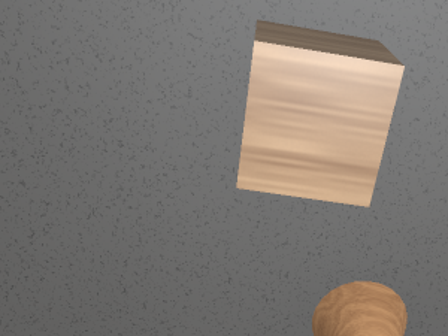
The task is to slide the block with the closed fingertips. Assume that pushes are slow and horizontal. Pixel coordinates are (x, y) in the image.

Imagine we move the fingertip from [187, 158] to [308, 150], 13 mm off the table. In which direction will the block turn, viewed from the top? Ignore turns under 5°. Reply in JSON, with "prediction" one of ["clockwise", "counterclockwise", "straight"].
{"prediction": "counterclockwise"}

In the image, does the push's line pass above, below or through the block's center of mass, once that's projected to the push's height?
Below it

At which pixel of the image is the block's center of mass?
[311, 110]

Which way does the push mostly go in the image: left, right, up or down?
right
